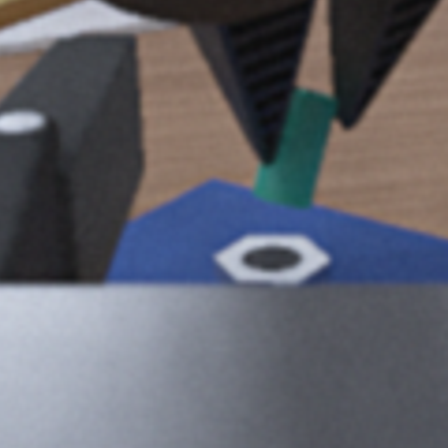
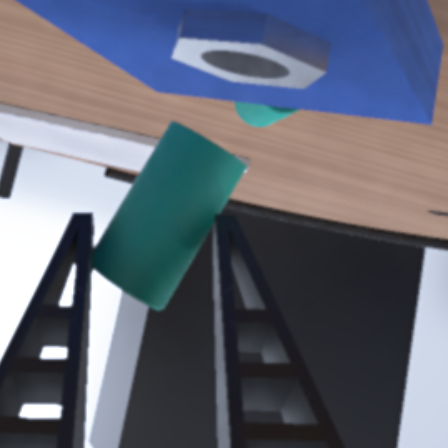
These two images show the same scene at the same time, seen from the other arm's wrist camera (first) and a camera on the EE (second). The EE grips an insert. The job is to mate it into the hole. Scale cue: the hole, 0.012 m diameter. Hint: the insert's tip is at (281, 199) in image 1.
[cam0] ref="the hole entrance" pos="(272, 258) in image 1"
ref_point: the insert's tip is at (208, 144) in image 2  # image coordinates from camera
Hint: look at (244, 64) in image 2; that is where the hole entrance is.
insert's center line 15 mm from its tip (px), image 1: (301, 123)
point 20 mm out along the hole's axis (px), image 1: (270, 160)
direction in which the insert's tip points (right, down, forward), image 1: [-0.24, 0.96, 0.11]
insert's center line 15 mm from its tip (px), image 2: (149, 243)
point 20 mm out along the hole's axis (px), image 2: (214, 213)
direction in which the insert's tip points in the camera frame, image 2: [0.53, -0.84, 0.12]
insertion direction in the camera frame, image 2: [0.22, -0.95, 0.22]
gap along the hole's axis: 11.4 mm
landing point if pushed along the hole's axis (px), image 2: (225, 61)
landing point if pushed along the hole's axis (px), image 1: (282, 254)
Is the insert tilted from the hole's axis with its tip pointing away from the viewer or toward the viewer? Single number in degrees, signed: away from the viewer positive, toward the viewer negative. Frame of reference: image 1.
-13
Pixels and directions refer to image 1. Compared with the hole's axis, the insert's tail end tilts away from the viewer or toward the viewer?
away
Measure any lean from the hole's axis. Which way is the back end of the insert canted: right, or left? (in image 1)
It's canted right.
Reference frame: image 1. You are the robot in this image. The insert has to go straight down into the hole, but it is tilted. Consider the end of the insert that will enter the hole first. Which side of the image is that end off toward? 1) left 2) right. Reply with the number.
1
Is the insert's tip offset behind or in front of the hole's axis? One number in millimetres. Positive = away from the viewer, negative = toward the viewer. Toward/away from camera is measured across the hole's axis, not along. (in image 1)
1.6
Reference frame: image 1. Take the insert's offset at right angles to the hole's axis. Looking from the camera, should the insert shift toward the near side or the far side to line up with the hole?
Near side
